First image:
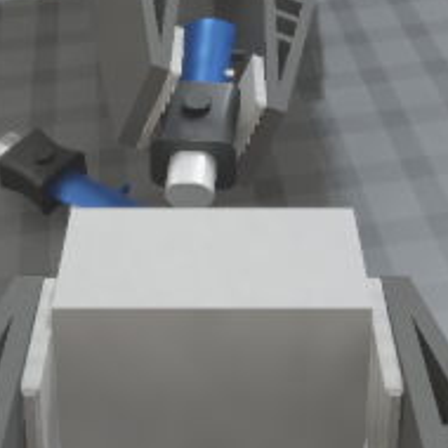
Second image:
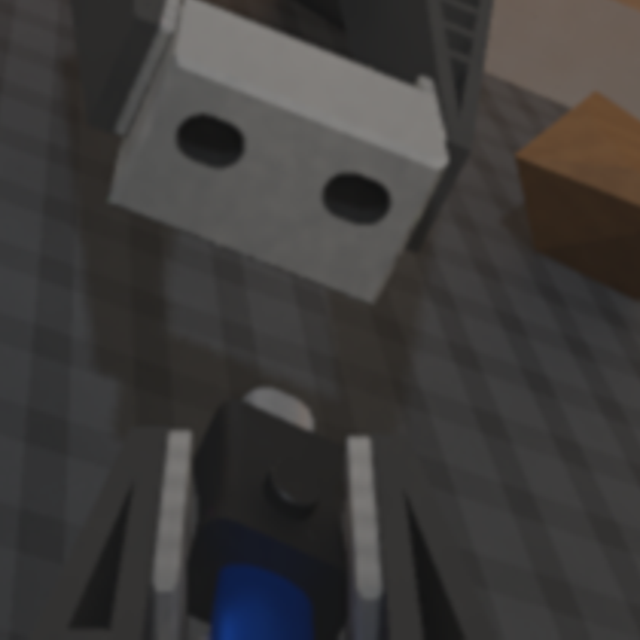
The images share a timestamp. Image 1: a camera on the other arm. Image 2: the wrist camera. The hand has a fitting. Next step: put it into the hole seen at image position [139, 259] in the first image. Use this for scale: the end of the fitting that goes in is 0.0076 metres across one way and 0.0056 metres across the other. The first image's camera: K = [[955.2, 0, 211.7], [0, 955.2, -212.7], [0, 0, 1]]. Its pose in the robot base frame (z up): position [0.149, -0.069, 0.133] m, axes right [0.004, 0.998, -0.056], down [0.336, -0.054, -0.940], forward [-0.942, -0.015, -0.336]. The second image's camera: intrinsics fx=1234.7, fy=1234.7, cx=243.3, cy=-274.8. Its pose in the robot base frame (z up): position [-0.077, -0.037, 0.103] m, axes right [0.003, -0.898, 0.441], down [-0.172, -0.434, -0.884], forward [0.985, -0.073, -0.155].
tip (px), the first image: (189, 196)
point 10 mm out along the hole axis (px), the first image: (145, 203)
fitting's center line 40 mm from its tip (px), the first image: (208, 39)
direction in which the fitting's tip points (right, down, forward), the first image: [-0.07, 0.36, -0.93]
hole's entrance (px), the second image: (356, 199)
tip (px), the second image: (275, 416)
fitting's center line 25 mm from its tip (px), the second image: (263, 631)
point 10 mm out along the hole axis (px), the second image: (361, 254)
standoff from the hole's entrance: 25 mm
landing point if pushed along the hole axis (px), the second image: (276, 255)
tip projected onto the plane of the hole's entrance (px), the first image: (184, 328)

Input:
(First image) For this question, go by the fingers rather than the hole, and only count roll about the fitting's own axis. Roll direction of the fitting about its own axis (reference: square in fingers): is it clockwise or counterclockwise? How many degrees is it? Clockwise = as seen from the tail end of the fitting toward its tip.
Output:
clockwise, 23 degrees

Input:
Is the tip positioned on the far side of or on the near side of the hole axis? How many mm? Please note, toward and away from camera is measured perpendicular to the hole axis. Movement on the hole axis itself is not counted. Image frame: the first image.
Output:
far side, 10 mm

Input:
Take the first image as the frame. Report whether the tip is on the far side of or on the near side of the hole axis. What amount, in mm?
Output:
far side, 10 mm

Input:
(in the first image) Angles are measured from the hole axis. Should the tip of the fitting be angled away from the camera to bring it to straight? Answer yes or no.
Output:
no

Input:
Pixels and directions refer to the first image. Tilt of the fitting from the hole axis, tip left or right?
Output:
left

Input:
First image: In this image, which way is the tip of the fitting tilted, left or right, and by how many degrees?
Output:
Left, 4 degrees

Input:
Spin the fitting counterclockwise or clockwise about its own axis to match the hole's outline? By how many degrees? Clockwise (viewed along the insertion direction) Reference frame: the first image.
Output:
counterclockwise, 1 degree

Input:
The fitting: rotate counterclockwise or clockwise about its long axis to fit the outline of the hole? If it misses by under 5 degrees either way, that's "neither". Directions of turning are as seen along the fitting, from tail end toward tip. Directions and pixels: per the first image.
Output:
neither

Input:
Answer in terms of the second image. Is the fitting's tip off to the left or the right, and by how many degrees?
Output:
The right, 2°
